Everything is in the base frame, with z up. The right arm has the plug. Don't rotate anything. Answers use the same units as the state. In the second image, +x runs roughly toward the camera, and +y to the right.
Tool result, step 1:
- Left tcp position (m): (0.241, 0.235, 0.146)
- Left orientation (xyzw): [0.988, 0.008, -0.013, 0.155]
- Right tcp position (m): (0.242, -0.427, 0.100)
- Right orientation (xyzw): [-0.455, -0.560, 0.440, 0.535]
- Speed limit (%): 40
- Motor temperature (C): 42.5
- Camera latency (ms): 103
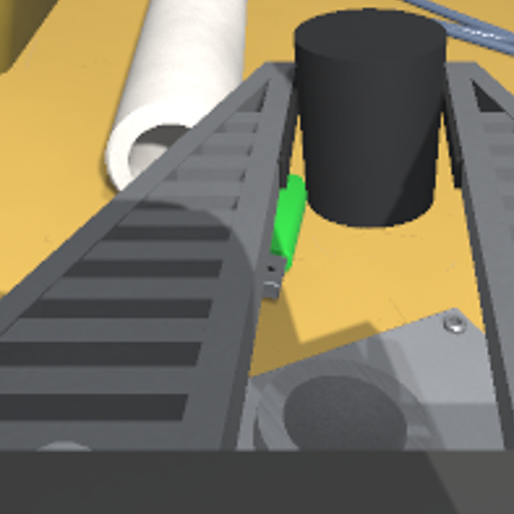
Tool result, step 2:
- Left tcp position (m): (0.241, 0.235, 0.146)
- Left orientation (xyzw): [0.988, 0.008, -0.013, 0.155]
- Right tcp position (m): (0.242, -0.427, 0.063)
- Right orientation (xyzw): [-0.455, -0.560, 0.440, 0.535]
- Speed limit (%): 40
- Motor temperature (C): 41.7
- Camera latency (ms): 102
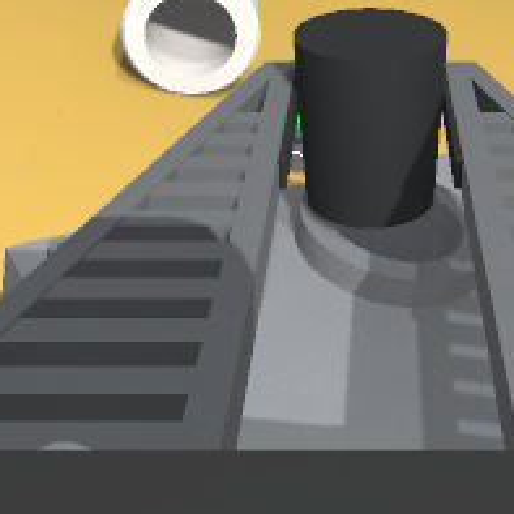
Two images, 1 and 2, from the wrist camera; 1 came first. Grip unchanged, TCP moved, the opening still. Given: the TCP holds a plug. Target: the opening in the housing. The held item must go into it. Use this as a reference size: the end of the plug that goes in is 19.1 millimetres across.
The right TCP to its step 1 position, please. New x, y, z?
(0.242, -0.427, 0.100)

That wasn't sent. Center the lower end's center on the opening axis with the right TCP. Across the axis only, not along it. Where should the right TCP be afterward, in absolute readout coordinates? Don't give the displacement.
(0.242, -0.423, 0.063)

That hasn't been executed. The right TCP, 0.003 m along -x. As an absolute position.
(0.239, -0.427, 0.063)
